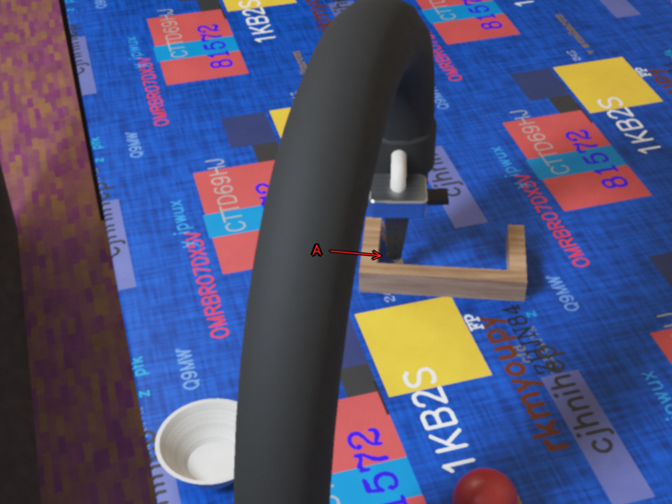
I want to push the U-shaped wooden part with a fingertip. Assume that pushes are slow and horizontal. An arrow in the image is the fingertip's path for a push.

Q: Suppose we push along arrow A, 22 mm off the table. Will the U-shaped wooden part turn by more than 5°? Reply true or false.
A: false
